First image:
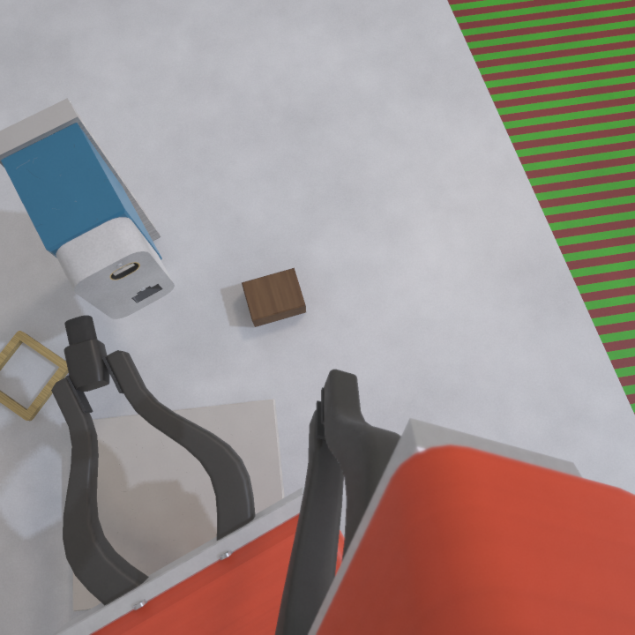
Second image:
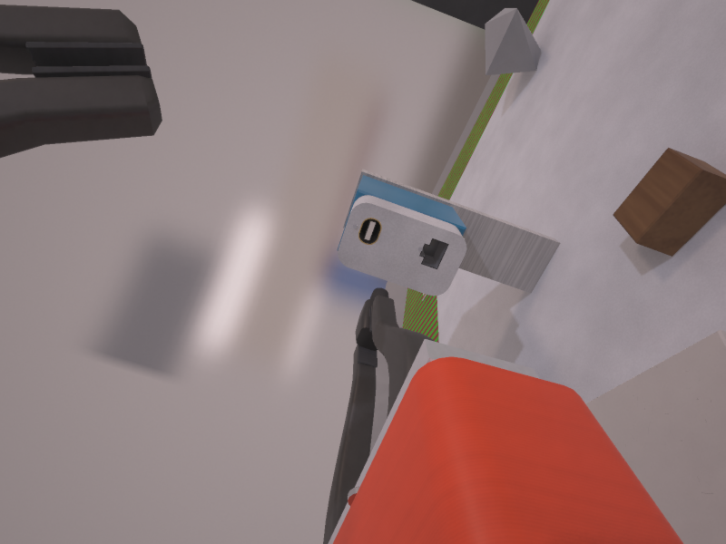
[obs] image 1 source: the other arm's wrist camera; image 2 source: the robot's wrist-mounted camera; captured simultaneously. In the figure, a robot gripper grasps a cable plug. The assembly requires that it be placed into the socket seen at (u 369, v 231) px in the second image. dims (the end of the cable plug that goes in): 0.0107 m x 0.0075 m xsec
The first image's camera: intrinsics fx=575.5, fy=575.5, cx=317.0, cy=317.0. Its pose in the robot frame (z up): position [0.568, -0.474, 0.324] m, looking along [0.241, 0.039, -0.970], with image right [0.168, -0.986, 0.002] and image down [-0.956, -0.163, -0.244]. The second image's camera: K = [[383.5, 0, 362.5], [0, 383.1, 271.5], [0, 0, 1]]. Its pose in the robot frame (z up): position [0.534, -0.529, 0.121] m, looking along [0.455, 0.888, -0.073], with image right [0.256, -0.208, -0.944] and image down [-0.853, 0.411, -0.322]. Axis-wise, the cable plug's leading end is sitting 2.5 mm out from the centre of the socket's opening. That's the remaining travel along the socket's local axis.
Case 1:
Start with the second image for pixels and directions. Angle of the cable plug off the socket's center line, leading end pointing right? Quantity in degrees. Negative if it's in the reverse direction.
5

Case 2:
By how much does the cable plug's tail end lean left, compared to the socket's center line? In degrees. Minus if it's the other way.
5

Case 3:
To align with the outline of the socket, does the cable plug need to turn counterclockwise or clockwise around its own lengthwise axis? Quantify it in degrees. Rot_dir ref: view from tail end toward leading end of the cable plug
0 deg

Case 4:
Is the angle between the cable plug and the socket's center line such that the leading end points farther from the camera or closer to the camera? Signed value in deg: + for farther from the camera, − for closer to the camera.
-11

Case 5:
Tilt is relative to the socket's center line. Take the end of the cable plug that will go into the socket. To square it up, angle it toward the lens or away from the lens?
Away from the lens

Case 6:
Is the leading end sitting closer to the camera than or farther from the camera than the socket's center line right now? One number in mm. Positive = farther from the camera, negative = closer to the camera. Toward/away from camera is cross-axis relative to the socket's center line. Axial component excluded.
30.0

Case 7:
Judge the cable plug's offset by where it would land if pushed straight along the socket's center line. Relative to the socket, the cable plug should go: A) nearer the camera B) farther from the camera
A

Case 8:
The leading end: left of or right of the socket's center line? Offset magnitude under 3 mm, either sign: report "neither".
Right
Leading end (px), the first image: [78, 320]
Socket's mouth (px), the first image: [125, 271]
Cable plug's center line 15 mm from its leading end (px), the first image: [86, 354]
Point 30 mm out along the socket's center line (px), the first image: [159, 336]
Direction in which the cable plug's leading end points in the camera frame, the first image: [-0.31, -0.91, 0.27]
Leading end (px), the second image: [379, 296]
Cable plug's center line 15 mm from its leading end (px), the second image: [374, 317]
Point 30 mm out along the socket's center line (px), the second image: [366, 255]
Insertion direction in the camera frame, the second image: [0.06, -0.38, 0.92]
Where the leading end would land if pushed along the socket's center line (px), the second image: [379, 294]
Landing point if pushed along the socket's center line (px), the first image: [75, 314]
